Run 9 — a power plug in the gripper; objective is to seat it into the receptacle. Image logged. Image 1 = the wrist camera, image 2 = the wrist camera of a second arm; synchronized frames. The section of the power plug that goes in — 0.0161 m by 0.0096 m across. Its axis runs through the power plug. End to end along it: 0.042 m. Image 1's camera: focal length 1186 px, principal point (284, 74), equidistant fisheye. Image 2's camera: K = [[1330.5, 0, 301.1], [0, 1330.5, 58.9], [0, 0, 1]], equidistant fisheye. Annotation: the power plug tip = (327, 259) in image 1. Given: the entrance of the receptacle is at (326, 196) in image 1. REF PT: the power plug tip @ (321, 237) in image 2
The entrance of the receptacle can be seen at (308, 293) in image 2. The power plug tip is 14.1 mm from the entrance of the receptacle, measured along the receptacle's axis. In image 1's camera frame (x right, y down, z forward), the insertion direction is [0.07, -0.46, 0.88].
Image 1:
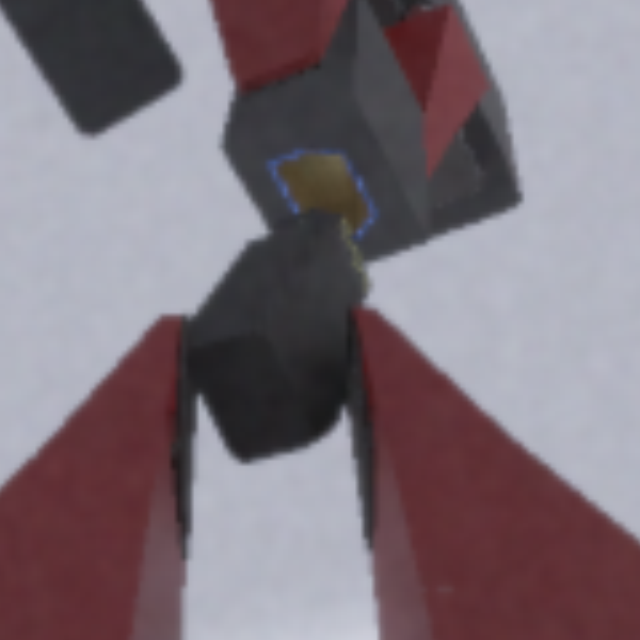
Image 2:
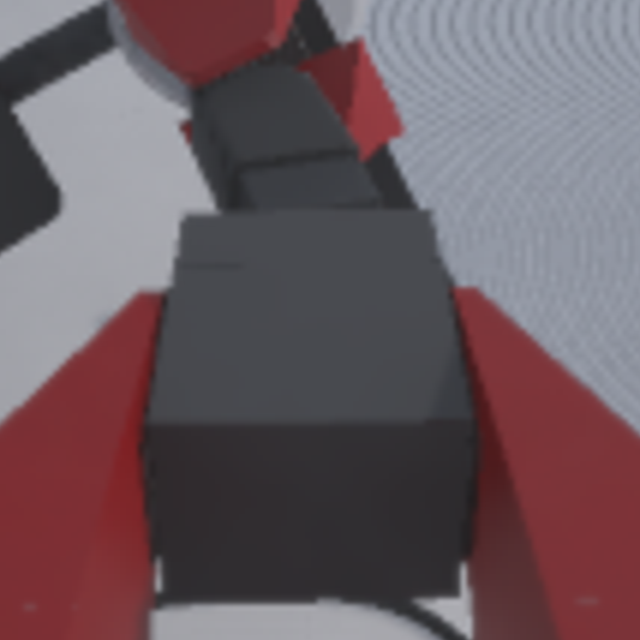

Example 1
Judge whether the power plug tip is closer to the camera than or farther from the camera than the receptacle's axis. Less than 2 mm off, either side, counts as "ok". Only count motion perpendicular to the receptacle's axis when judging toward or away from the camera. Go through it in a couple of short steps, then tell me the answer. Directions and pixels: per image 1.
Image 1: tip at (327, 259), receptacle at (326, 196)
Image 2: tip at (321, 237), receptacle at (308, 293)
Let g be the gap along the axis, d the offset away from image 1's camera, and s the offset to the right in image 1
s ≈ 0.9 mm
In image 1 it looks 9.0 mm out along the axis: 0.55 g + 0.83 d = 9.0
In image 2 it looks 1.7 mm across the axis (right is positive): 0.88 d + 0.48 s = 1.7
Solving: g = 14.2 mm, d = 1.4 mm
=> ok
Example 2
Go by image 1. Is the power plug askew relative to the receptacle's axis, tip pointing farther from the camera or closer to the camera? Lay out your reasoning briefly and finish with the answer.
Tip at (327, 259)
30 mm back along its center line: (275, 353)
If it were straight, that would be at (316, 402)
The difference has a component of 38.5 px closer to the camera
At about 6.0 px/mm, that's 38.5 / 6.0 = 6.4 mm
Its tail end leans asin(6.4 / 30) = 12° that way, so its tip points farther from the camera
=> Farther
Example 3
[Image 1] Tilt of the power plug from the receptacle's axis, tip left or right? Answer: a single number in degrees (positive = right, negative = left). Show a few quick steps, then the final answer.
Tip at (327, 259)
30 mm back along its center line: (275, 353)
If it were straight, that would be at (316, 402)
The difference has a component of 45.2 px left
At about 8.2 px/mm, that's 45.2 / 8.2 = 5.5 mm
Its tail end leans asin(5.5 / 30) = 11° that way, so its tip points right
=> +11
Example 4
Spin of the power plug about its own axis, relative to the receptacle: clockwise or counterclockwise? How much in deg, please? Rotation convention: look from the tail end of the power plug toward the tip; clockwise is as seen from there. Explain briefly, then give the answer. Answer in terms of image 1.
Across its tip, its midline runs from (306, 209) to (349, 307)
Matched to the receptacle, that would run from (305, 209) to (349, 307)
So it's rolled about 0°
=> 0°
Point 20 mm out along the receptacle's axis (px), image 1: (320, 275)
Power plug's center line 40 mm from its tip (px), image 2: (245, 105)
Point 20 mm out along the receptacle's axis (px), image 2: (307, 215)
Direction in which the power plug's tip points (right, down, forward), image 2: [0.28, 0.39, -0.88]
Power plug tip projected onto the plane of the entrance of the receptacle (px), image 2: (322, 293)
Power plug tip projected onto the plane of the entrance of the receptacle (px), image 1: (331, 204)
